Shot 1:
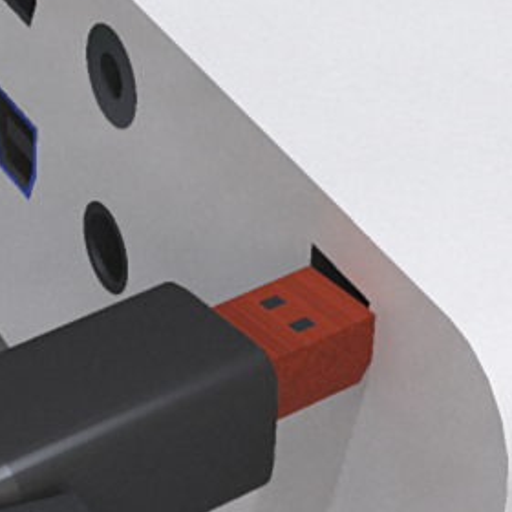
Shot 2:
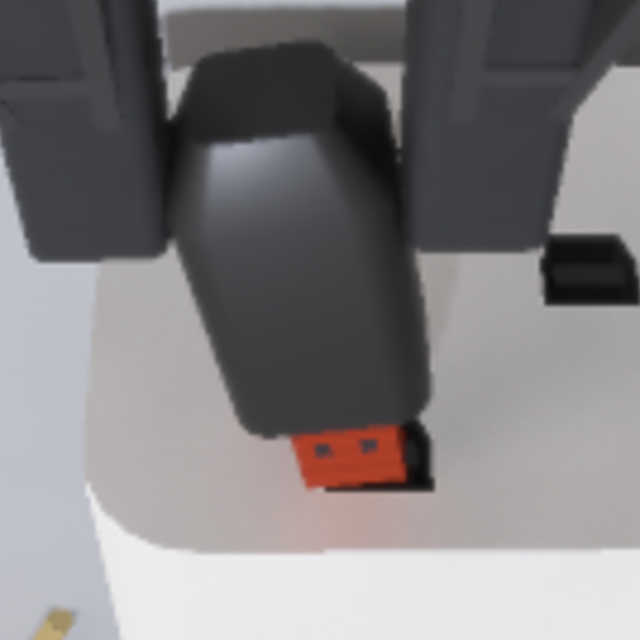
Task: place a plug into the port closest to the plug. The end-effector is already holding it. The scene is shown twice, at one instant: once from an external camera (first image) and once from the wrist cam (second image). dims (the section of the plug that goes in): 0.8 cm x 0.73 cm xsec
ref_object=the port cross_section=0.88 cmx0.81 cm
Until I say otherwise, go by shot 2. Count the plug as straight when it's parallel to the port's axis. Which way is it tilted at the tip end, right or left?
right

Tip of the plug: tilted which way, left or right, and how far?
9° to the right

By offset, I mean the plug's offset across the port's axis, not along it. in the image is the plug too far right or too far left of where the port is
too far left

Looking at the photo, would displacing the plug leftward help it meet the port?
No
